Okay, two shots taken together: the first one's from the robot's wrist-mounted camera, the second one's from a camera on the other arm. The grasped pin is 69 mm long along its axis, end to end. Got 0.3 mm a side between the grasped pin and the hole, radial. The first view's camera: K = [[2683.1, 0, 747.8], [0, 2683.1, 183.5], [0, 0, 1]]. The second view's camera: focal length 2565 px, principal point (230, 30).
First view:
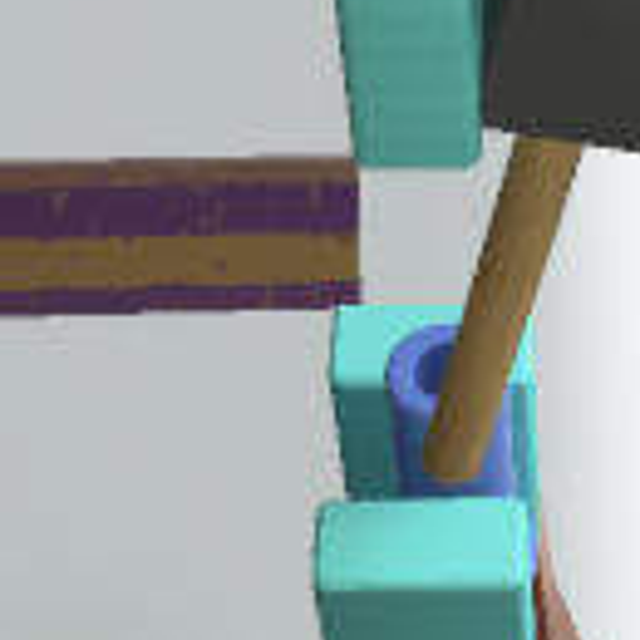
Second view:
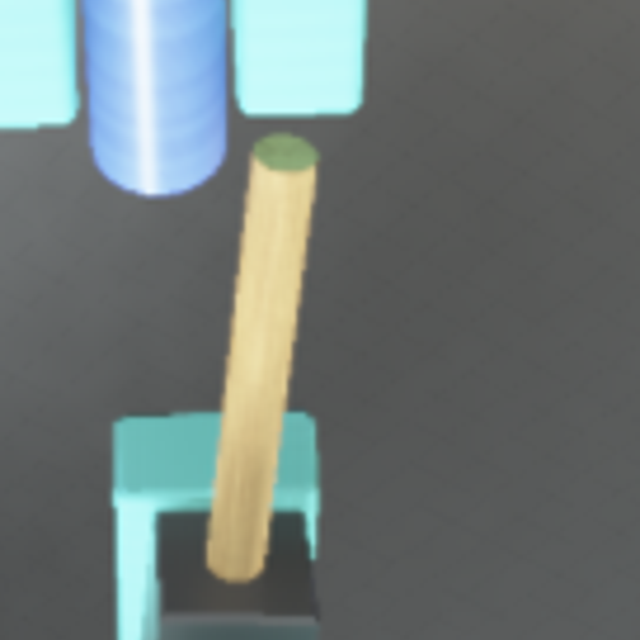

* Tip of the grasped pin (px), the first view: (450, 460)
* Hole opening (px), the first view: (445, 369)
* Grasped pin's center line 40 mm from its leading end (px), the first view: (571, 72)
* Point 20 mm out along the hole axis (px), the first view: (430, 206)
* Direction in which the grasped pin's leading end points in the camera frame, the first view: [-0.27, 0.69, 0.68]
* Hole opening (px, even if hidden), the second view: (159, 144)
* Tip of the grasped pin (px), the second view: (285, 154)
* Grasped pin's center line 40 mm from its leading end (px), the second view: (234, 566)
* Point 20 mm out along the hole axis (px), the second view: (166, 315)
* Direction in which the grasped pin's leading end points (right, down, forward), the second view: [0.09, -0.83, -0.55]
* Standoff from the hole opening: 1 mm
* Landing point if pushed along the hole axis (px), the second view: (285, 147)
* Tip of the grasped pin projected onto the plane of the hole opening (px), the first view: (451, 466)

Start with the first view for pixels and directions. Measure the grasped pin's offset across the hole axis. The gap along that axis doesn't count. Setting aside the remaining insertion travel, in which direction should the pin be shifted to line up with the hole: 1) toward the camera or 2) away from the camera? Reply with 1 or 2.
2

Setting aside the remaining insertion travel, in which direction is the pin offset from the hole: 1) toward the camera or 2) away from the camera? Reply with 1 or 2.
1

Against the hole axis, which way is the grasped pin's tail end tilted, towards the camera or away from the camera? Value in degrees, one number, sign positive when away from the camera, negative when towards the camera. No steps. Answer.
5

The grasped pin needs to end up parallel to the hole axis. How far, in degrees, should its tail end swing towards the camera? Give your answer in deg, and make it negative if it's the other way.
5
